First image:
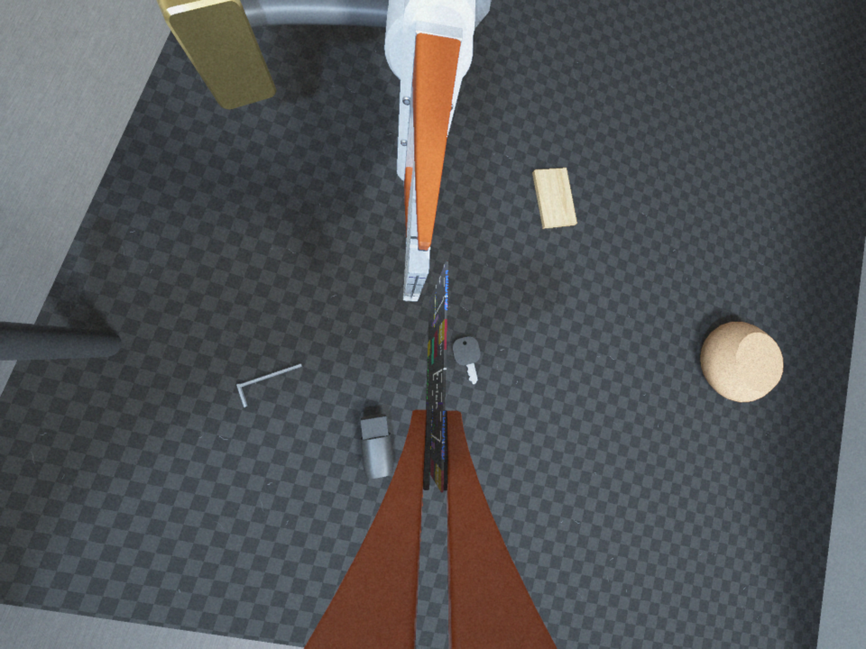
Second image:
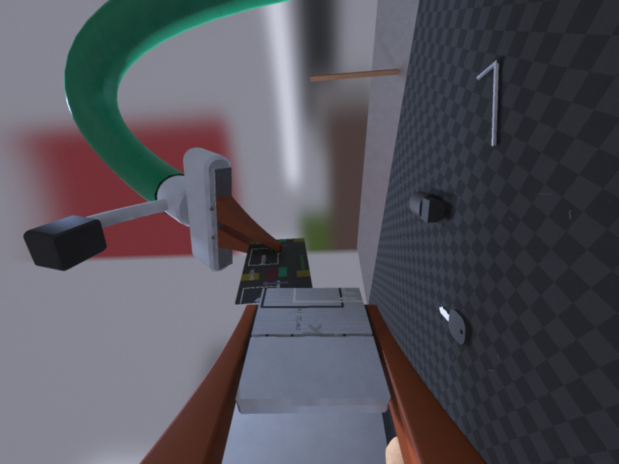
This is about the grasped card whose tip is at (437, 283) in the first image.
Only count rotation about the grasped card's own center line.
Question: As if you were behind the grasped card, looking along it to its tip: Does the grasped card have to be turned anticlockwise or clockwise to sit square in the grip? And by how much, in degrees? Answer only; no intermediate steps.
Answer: Anticlockwise, 8°
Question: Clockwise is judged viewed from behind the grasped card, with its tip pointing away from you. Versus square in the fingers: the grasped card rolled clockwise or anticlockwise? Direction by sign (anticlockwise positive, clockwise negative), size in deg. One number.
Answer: -8
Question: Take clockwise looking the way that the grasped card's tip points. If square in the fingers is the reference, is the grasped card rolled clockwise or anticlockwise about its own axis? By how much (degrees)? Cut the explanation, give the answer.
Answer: Clockwise, 8°
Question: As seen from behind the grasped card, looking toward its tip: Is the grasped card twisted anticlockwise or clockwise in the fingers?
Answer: Clockwise
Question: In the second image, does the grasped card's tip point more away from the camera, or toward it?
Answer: Toward
